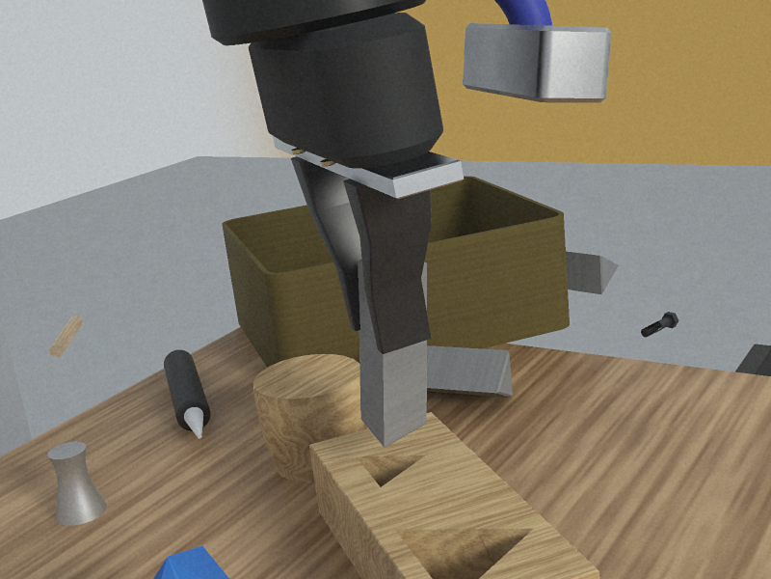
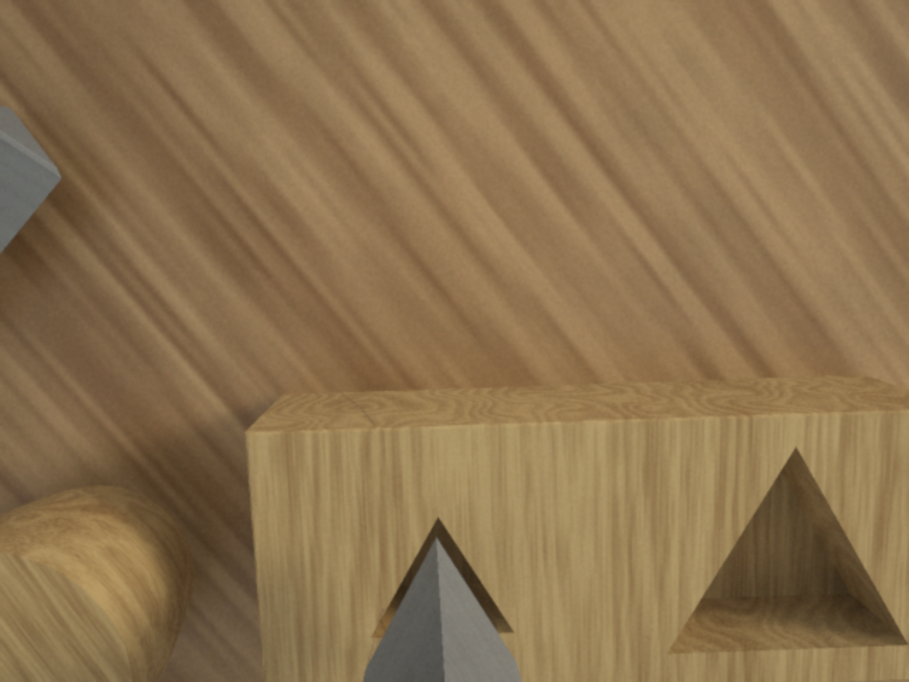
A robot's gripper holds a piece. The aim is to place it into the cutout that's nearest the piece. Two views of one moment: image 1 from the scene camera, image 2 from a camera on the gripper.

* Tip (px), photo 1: (390, 431)
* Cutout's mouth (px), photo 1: (387, 466)
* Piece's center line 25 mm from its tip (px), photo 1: (389, 367)
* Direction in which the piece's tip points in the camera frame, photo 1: [0.01, 0.95, 0.32]
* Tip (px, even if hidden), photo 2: (439, 620)
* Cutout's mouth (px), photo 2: (441, 596)
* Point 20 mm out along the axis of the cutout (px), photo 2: (440, 661)
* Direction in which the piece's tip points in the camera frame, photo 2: [-0.04, -0.06, 1.00]
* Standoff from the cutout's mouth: 13.1 mm
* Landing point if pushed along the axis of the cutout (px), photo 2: (439, 582)
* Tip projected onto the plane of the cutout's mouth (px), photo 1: (394, 464)
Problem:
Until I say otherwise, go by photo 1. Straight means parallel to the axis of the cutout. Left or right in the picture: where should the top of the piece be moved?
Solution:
Left
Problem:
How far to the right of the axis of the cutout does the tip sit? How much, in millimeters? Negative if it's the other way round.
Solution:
2.6
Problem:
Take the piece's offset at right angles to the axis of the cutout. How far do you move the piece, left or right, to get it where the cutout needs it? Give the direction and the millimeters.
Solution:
2.6 mm left
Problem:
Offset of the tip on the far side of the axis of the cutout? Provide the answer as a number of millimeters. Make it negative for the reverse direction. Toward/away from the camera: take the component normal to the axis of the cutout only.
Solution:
1.0
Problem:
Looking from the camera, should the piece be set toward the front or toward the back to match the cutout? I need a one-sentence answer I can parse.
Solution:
It should be set toward the front.
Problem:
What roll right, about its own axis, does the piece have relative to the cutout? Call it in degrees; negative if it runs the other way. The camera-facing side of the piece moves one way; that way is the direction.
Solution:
0
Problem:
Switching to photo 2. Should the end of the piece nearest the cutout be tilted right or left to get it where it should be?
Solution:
right
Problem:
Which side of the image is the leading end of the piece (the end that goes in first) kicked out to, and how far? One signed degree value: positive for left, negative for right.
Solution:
2°
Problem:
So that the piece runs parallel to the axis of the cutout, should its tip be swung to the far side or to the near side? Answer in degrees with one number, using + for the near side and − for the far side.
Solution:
5
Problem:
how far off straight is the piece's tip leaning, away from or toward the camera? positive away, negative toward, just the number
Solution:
+5°
